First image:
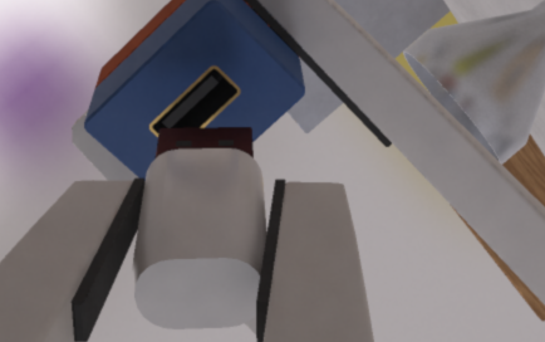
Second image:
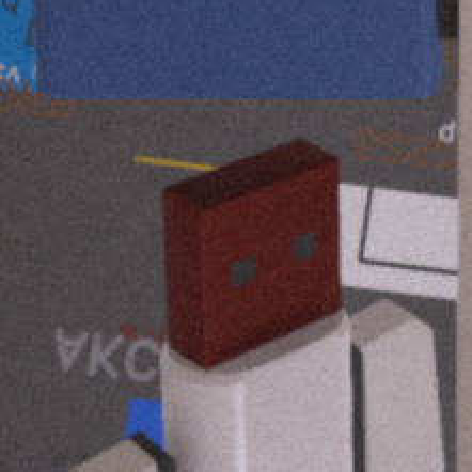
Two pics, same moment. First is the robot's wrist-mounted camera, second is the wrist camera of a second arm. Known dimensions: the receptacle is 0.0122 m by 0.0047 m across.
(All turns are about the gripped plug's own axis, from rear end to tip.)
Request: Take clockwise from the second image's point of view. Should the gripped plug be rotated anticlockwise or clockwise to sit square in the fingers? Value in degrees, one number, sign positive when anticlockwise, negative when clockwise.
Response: -0.2

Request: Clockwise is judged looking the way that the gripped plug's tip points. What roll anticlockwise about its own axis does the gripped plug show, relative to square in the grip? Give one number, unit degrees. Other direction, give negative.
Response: -0.2

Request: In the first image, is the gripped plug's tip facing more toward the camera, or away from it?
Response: away
